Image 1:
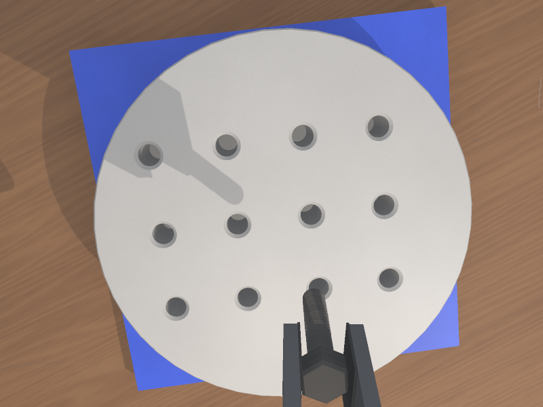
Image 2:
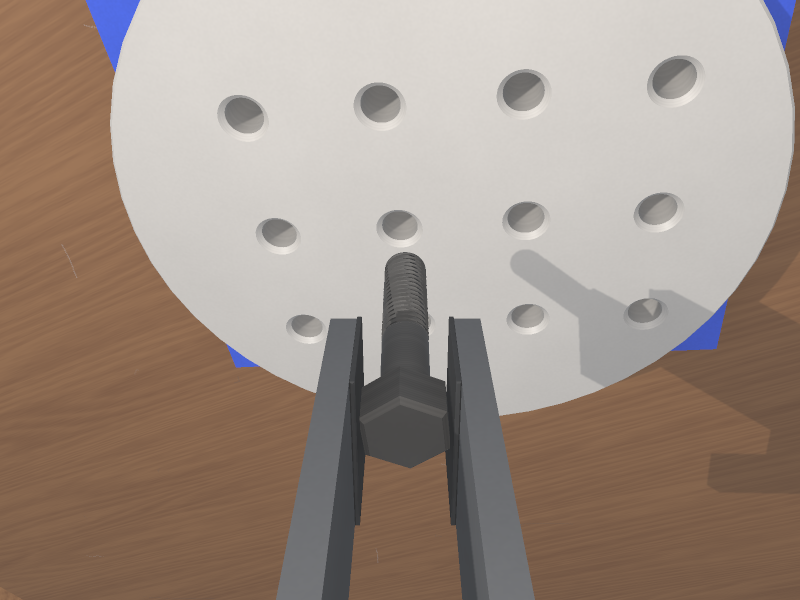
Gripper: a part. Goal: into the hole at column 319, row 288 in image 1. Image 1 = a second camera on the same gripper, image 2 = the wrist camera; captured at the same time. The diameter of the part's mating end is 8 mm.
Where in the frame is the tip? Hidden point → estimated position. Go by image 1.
(313, 297)
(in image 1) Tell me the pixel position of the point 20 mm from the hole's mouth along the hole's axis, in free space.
(326, 308)
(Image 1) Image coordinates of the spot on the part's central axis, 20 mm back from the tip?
(317, 330)
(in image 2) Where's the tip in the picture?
(405, 268)
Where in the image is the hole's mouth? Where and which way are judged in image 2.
(379, 107)
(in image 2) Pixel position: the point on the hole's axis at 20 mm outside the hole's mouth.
(370, 155)
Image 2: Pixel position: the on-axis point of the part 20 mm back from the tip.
(405, 332)
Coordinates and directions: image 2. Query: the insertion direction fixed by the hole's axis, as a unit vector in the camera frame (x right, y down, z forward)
[0.07, -0.68, 0.73]
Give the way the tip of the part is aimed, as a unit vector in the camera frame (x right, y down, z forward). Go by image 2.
[0.00, -0.58, 0.82]
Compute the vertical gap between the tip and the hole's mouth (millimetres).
39.5
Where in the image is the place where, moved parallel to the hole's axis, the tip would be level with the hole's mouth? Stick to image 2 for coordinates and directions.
(416, 159)
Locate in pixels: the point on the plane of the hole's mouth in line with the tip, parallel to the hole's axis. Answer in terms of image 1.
(301, 261)
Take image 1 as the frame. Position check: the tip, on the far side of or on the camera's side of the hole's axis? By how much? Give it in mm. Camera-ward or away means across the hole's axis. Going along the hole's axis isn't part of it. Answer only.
14.7 mm to the camera's side
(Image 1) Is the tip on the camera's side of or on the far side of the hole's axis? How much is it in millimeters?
14.7 mm to the camera's side
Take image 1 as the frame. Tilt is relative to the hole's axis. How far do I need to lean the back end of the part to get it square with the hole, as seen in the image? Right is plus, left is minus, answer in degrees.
6°
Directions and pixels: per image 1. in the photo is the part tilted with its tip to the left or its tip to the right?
right
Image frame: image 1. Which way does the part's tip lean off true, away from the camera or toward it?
Toward
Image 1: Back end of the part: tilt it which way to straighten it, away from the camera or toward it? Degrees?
Toward the camera, 6°
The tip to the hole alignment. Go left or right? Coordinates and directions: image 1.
right
